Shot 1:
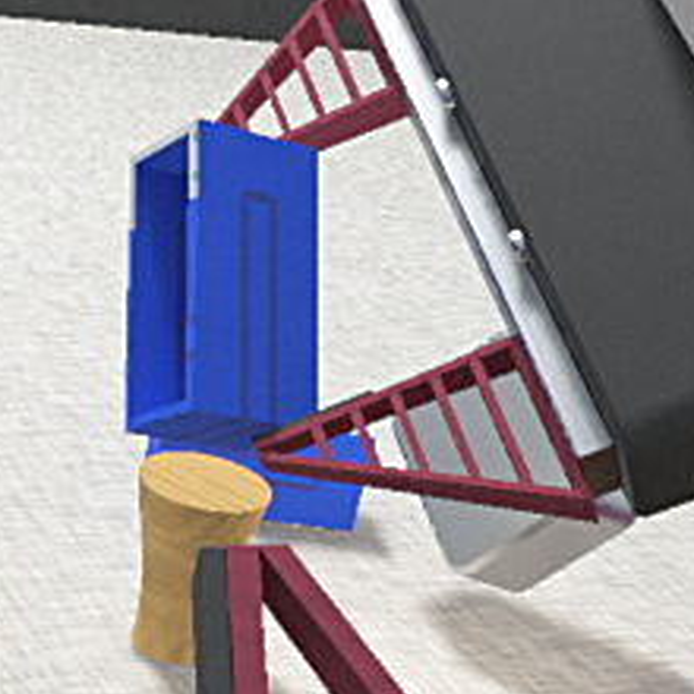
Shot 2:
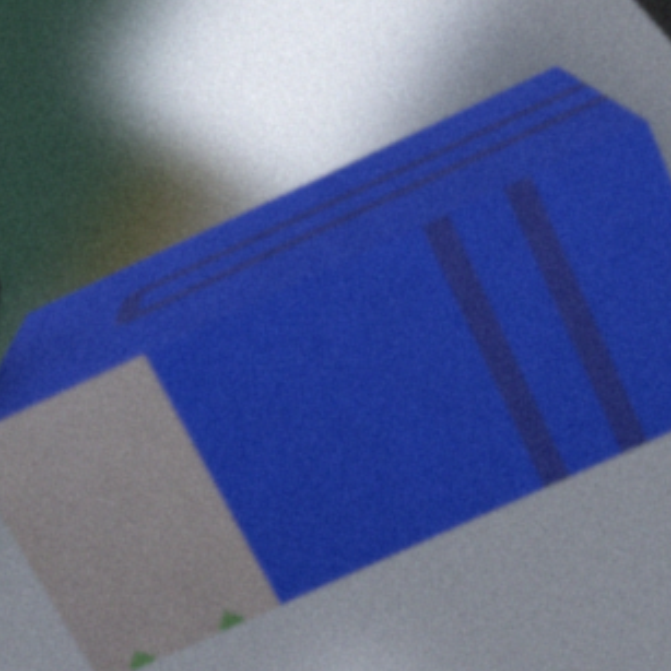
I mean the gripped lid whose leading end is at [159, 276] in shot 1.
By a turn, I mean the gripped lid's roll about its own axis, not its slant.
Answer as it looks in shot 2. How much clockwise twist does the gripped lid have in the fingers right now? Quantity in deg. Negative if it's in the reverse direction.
-25.4

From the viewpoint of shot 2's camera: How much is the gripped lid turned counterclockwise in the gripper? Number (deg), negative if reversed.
25.4

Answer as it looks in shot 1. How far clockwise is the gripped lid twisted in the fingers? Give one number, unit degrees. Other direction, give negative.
25.4

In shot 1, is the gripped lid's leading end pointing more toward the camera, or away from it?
toward

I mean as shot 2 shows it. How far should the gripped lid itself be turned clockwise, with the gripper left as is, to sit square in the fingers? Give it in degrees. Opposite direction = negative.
25.4
